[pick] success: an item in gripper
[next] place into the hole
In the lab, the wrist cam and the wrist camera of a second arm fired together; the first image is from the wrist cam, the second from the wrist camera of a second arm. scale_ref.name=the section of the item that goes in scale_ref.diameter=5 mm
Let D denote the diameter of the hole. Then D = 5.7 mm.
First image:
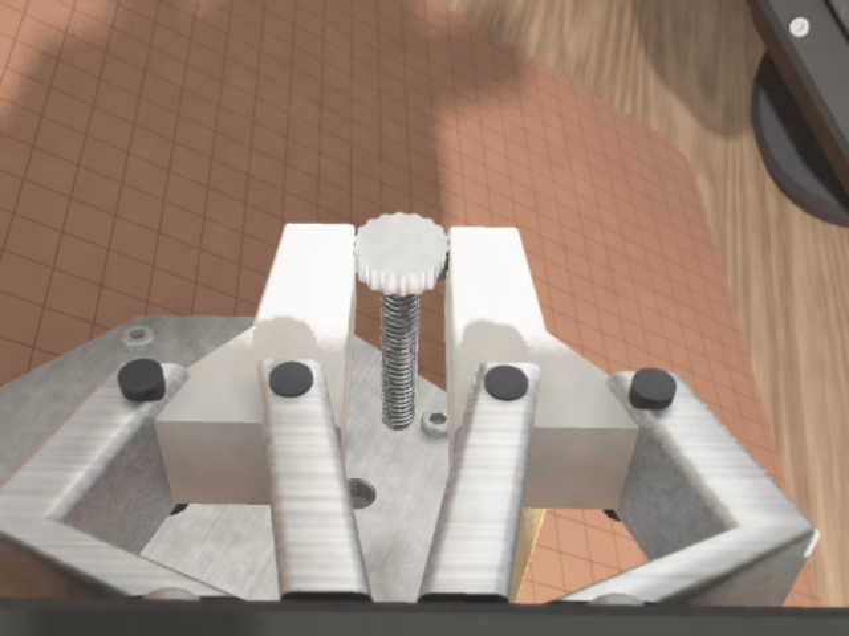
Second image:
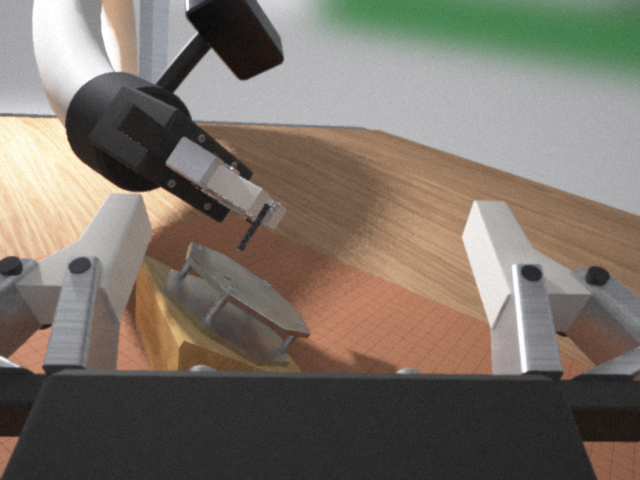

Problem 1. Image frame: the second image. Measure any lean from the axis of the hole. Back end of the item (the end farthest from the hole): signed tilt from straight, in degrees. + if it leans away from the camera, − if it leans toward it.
6.2°
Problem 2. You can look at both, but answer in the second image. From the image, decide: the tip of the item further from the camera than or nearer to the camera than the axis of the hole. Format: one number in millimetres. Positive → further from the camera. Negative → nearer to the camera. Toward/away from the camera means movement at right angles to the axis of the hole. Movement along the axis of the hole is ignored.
-4
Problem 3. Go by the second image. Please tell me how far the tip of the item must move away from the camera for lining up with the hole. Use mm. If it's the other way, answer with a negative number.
4
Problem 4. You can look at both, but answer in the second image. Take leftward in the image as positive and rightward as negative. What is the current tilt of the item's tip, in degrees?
-3.7°
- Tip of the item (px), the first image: [398, 419]
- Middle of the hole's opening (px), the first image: [355, 493]
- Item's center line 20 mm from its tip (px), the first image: [400, 321]
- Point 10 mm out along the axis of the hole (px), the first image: [357, 447]
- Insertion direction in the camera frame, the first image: [-0.07, 0.79, 0.61]
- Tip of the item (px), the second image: [239, 250]
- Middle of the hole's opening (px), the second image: [227, 277]
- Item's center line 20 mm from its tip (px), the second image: [258, 220]
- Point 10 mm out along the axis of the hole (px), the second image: [238, 263]
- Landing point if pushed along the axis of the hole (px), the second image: [221, 275]
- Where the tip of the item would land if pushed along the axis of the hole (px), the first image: [391, 497]
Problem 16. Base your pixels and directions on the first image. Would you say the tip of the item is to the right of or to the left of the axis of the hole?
Right
